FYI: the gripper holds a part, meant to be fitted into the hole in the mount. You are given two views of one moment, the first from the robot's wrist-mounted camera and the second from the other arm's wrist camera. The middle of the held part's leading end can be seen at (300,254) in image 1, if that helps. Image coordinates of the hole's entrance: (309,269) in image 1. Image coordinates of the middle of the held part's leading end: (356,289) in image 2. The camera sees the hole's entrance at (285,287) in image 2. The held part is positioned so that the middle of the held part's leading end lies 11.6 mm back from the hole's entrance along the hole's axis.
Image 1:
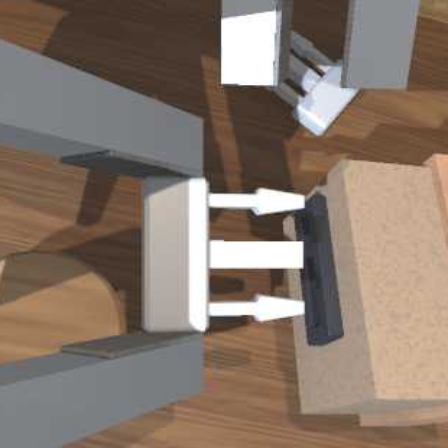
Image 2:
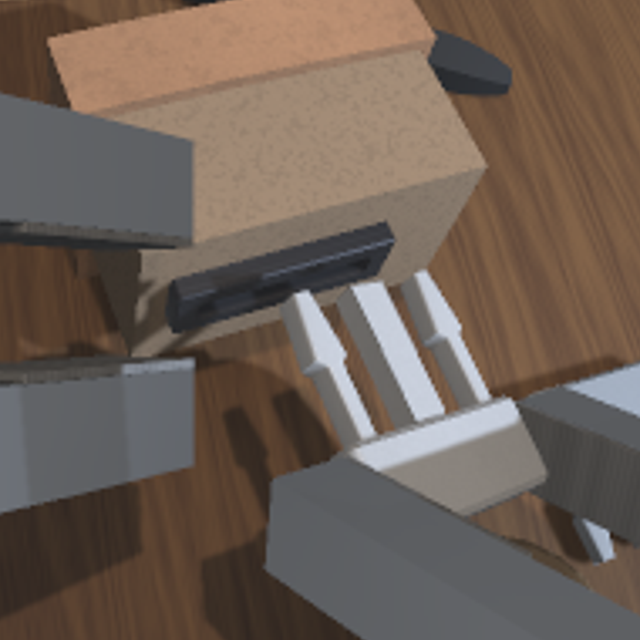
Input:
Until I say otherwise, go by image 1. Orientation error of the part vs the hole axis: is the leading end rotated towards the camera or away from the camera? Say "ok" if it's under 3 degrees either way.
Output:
ok

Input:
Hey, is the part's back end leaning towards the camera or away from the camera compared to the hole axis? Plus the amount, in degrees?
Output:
1 degree away
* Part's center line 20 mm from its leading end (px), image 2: (414,407)

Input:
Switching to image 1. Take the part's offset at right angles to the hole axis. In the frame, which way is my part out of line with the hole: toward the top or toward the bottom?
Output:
top

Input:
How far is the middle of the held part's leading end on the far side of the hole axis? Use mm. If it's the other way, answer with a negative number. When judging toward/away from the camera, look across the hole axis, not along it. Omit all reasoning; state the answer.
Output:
-19.2

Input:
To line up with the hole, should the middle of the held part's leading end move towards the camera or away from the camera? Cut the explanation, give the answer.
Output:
Away

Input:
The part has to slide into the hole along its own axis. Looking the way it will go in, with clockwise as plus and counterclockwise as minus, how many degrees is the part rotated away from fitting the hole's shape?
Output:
+21°

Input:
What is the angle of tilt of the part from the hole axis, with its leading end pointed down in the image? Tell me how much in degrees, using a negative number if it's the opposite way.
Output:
-3

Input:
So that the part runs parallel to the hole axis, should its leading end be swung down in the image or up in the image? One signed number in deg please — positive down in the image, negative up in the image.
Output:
3
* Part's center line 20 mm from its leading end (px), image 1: (218,254)
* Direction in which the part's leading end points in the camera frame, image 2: [-0.35, -0.86, 0.37]

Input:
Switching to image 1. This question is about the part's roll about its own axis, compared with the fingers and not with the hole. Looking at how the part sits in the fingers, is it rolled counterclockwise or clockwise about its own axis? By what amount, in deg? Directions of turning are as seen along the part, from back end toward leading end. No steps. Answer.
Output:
0 degrees
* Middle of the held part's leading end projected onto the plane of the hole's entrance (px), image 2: (327,225)
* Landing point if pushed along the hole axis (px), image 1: (345,257)
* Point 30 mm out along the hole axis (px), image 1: (204,264)

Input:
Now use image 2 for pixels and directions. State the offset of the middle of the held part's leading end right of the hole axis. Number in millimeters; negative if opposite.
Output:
10.4

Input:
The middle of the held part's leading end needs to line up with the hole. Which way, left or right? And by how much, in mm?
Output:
10.4 mm left
